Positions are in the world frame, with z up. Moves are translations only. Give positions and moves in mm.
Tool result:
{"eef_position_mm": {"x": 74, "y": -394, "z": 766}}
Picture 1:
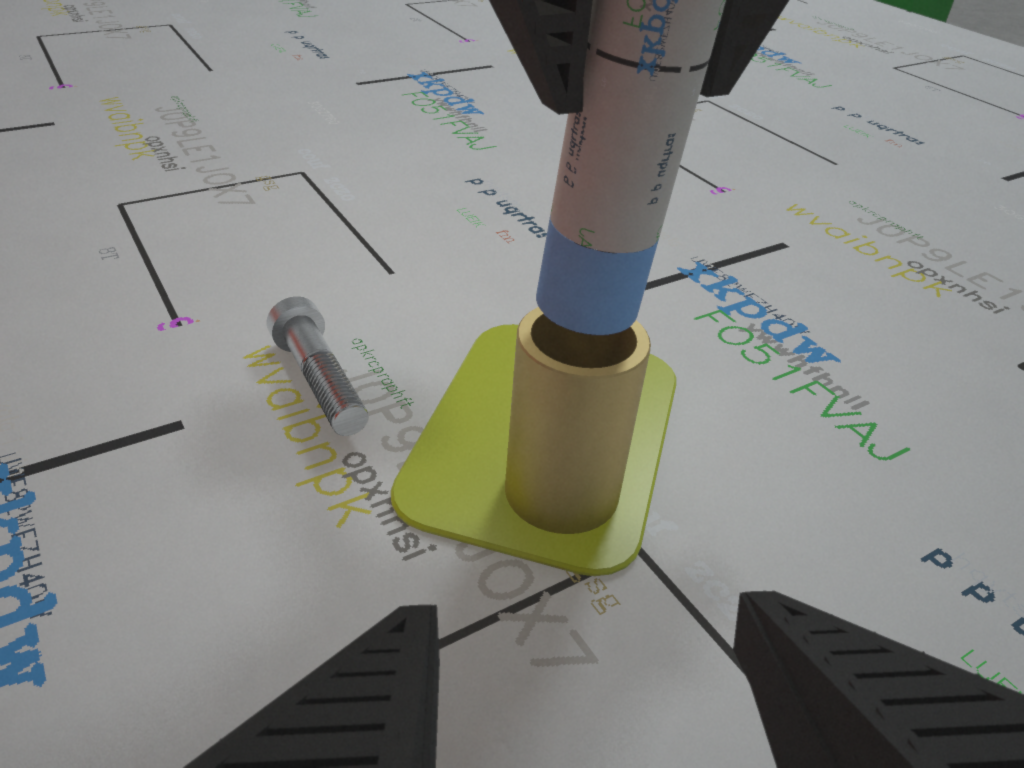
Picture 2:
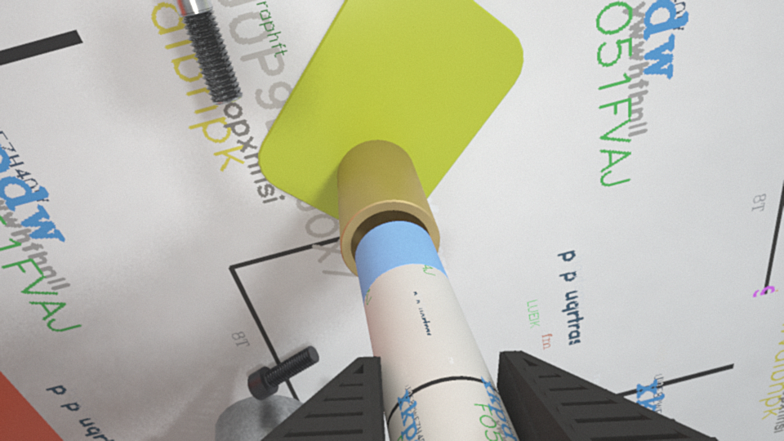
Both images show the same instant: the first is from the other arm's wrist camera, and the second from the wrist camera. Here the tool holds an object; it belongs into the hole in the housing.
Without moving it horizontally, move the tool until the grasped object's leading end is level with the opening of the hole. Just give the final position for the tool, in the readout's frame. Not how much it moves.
{"x": 74, "y": -394, "z": 759}
